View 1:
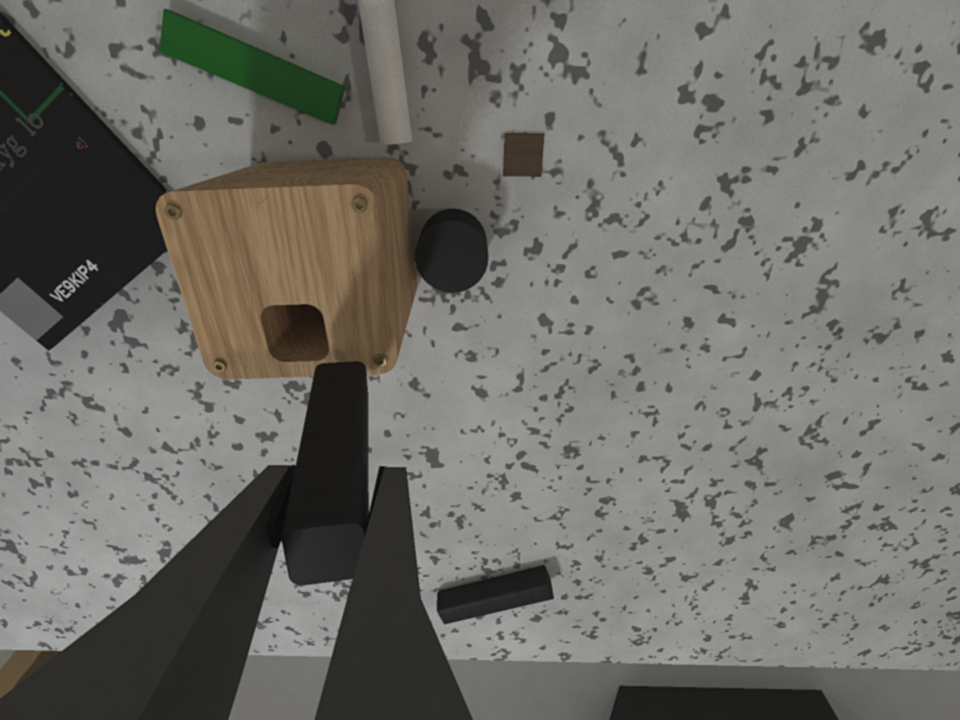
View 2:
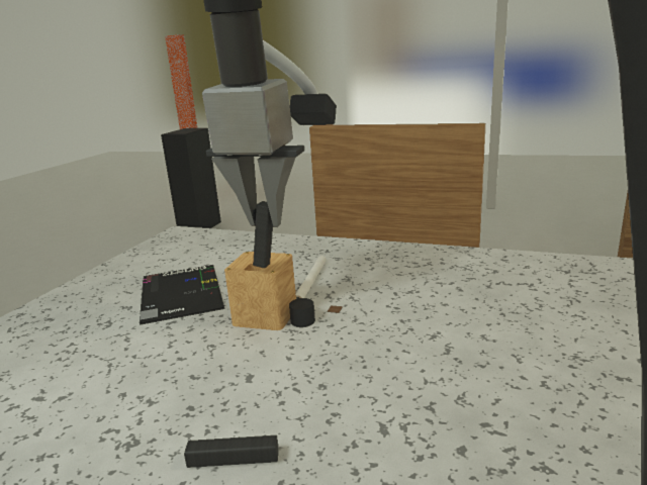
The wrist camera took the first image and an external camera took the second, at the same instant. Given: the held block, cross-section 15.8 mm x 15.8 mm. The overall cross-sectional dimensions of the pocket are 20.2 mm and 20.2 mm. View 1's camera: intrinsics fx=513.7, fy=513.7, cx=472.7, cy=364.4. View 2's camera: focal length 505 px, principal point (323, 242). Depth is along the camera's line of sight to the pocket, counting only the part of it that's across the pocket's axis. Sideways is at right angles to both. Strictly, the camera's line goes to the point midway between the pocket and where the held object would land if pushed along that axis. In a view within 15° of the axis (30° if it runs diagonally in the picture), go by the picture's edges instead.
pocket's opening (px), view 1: (295, 333)
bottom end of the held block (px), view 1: (342, 383)
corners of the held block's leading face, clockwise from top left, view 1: (313, 363), (365, 360), (369, 403), (319, 406)
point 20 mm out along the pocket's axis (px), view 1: (274, 362)
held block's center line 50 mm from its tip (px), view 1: (332, 486)
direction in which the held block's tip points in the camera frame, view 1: [-0.18, -0.45, 0.88]
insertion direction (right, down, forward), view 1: [0.00, -0.47, 0.89]
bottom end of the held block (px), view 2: (261, 264)
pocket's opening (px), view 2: (254, 267)
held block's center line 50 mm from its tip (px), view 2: (264, 222)
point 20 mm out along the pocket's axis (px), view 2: (252, 251)
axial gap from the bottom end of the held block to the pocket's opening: 10.1 mm
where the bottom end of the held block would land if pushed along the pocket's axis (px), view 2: (262, 272)
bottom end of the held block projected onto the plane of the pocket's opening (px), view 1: (348, 368)

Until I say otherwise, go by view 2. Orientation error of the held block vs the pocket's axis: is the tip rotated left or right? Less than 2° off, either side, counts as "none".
left

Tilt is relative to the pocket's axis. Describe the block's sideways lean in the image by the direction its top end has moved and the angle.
Right, 9°

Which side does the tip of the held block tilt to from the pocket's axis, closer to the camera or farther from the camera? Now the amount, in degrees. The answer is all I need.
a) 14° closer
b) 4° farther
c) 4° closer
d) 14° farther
b

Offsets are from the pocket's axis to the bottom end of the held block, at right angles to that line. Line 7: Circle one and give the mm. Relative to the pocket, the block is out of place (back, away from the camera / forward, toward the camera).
Forward, toward the camera, 18.8 mm

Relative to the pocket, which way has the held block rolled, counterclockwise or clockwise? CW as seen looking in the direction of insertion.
clockwise

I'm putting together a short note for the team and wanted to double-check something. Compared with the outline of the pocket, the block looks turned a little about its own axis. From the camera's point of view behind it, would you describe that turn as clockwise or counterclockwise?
Clockwise

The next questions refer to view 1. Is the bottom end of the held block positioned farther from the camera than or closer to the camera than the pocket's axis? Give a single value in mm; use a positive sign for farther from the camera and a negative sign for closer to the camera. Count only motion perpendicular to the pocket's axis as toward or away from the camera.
2.1
